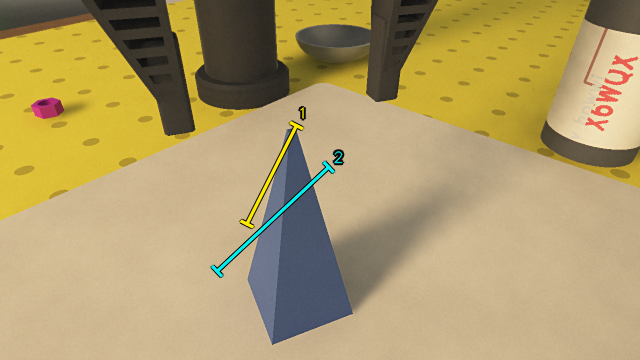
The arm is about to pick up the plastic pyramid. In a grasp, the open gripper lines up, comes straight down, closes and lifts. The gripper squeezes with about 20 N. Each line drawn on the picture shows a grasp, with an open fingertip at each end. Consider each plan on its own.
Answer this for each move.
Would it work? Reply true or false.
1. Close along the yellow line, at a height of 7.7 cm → false
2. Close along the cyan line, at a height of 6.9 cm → false
